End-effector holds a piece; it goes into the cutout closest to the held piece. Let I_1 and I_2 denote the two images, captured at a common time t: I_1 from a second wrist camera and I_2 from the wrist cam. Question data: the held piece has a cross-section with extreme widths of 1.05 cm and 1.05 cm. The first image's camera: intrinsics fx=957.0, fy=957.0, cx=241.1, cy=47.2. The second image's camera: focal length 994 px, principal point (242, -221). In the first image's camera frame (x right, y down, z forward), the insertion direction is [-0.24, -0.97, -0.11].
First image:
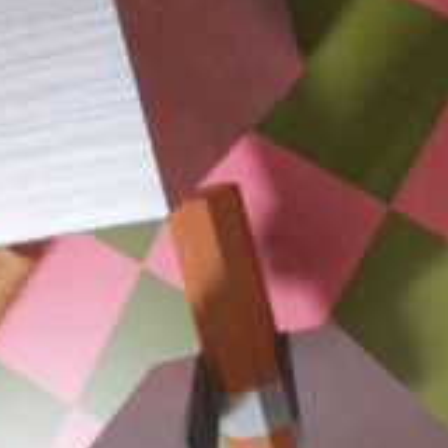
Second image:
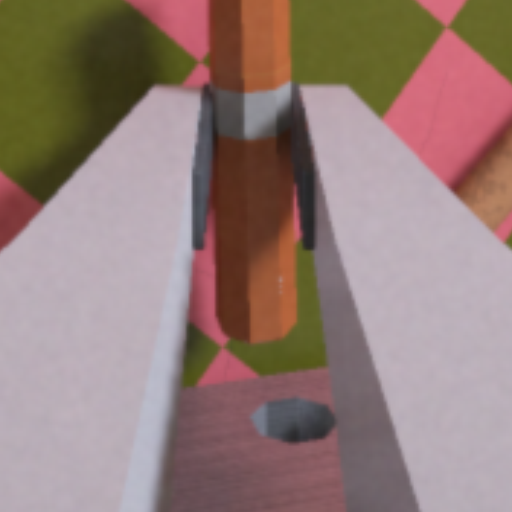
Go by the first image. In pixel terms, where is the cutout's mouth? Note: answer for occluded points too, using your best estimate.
(145, 122)
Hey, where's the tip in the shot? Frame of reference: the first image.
(200, 191)
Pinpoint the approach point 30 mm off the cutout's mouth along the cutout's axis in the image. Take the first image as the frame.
(196, 320)
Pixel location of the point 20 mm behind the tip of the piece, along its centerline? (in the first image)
(236, 326)
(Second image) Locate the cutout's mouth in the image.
(294, 419)
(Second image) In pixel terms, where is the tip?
(256, 322)
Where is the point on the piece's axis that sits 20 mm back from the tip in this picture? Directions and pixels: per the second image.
(252, 179)
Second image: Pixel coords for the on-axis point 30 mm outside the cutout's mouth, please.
(292, 190)
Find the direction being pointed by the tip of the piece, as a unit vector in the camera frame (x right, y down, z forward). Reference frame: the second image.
[0.03, 1.00, 0.02]
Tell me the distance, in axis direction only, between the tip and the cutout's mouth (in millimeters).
12 mm
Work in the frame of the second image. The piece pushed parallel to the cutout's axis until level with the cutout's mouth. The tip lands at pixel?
(256, 414)
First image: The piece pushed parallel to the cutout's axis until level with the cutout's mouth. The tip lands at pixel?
(180, 111)
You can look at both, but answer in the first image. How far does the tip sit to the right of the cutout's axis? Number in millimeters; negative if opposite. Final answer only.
5
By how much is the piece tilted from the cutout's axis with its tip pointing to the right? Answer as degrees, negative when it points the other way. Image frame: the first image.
-1
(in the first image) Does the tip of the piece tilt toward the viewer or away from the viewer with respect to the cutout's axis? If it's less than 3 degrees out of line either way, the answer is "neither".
away
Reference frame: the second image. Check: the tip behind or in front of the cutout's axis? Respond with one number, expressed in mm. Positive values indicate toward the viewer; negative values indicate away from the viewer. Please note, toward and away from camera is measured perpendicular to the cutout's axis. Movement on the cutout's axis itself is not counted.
-1
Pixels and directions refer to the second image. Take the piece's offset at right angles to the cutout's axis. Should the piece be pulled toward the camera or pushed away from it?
pulled
